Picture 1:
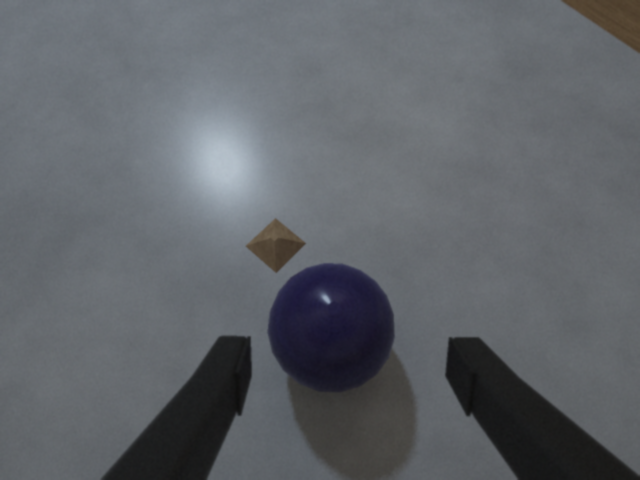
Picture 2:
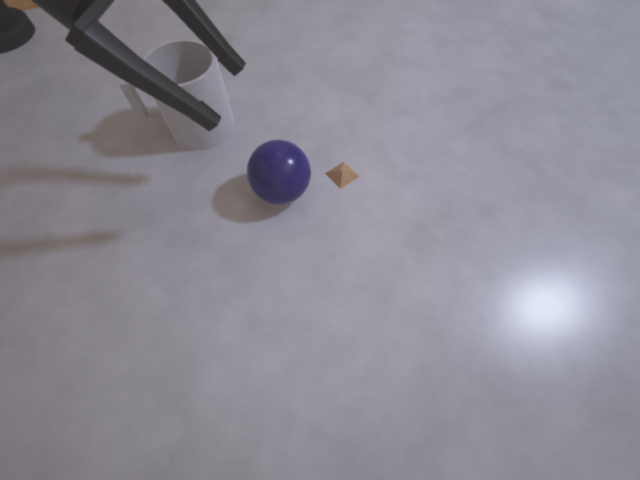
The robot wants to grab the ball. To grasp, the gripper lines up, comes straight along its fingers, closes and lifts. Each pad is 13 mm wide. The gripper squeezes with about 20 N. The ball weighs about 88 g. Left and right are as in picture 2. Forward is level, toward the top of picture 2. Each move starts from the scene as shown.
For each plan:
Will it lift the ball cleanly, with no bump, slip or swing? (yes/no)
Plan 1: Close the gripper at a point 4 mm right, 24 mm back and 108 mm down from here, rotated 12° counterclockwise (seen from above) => no
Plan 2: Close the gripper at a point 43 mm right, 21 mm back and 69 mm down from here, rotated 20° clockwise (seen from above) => no
